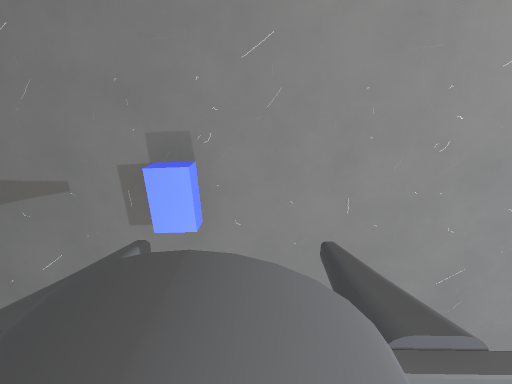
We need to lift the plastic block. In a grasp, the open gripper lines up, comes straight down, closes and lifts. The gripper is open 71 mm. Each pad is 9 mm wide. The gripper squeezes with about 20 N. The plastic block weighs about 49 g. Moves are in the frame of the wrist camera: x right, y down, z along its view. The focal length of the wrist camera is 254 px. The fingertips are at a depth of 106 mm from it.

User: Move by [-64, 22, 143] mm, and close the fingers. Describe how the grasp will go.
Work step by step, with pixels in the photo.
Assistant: Open fingertips: [146, 238] and [218, 239]
Their height above the table: 9 mm
Way in: clear.
Between the pads: nothing. They close 9 mm to the side of it.
Answer: The fingers miss it, and close on air.

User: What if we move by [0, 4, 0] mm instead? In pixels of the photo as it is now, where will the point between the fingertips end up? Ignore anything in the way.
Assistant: [235, 258]

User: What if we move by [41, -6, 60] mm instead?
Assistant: [305, 219]

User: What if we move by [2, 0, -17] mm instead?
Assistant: [236, 260]

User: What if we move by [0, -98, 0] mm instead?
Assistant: [235, 15]

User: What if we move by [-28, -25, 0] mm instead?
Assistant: [168, 190]

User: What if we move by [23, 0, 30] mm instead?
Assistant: [283, 237]

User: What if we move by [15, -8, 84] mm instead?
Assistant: [263, 213]
